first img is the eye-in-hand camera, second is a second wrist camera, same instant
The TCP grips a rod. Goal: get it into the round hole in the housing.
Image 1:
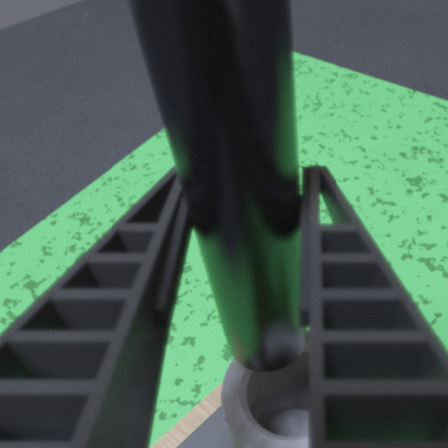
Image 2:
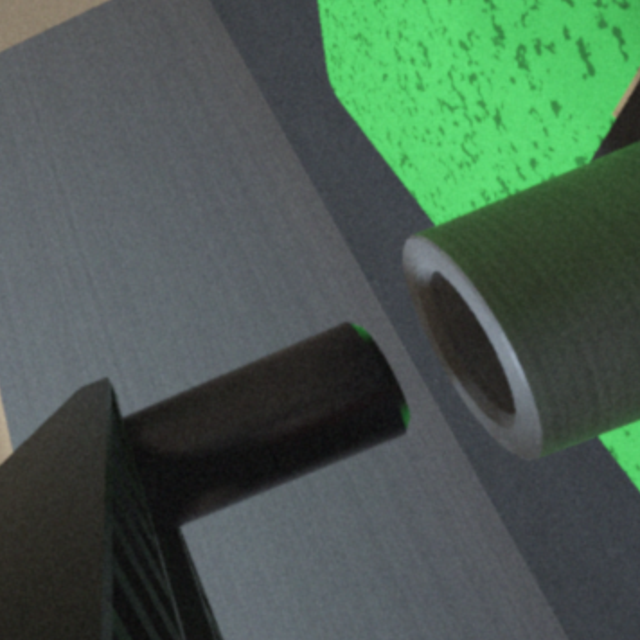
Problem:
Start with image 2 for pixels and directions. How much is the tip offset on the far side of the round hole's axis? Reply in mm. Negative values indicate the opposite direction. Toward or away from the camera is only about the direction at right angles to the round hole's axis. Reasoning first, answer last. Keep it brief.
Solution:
Image 2: tip at (383, 372), round hole at (461, 344)
Image 1: tip at (267, 337), round hole at (290, 388)
Let g be the gap along the axis, d the offset away from image 2's camera, and s the offset downward in image 2
s ≈ -0.3 mm
In image 2 it looks 12.5 mm out along the axis: 0.97 g + 0.26 d = 12.5
In image 1 it looks 12.2 mm out along the axis: 0.42 g + 0.79 d - 0.44 s = 12.2
Solving: g = 10.3 mm, d = 9.8 mm
=> 9.8

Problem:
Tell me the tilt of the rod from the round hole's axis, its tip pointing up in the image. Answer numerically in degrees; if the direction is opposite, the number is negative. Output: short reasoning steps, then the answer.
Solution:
Tip at (383, 372)
30 mm back along its center line: (213, 444)
If it were straight, that would be at (211, 440)
The difference has a component of 4.3 px down in the image
At about 6.35 px/mm, that's 4.3 / 6.35 = 0.7 mm
Its tail end leans asin(0.7 / 30) = 1° that way, so its tip points up in the image
=> 1
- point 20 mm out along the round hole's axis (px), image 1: (287, 347)
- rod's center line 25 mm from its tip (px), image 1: (257, 278)
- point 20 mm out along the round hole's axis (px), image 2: (332, 395)
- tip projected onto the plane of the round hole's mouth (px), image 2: (444, 348)
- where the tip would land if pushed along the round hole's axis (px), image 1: (270, 358)
